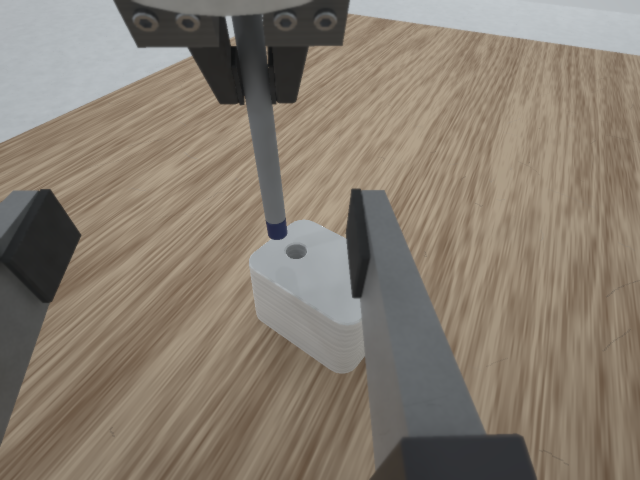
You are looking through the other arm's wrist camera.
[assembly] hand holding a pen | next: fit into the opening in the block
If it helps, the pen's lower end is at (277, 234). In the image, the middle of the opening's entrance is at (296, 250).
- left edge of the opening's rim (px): (285, 251)
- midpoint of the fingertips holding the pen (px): (257, 95)
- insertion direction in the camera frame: [-0.02, 0.73, 0.68]
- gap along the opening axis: 9 mm
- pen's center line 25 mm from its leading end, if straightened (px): (274, 189)
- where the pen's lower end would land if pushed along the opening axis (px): (278, 249)
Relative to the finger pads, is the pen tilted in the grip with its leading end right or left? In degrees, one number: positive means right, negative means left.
3
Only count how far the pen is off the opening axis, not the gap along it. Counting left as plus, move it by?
-8 mm
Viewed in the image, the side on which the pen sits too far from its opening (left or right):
Left
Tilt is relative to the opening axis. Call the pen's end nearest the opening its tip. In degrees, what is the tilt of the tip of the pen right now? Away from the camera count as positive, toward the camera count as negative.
+3°
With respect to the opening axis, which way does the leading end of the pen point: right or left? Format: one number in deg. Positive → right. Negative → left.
3
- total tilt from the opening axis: 4°
